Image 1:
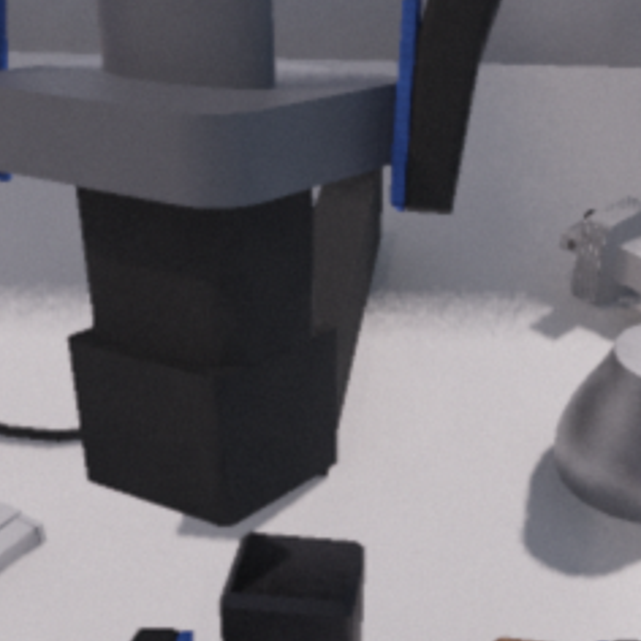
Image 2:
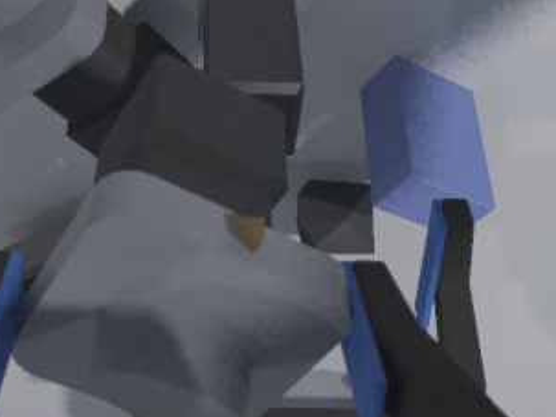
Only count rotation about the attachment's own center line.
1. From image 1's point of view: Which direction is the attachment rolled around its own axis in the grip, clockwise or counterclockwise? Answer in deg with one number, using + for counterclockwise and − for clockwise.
-28

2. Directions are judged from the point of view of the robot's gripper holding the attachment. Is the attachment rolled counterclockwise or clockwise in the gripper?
clockwise

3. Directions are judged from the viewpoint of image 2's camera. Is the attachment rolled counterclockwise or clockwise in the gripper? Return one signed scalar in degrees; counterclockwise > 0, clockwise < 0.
-28
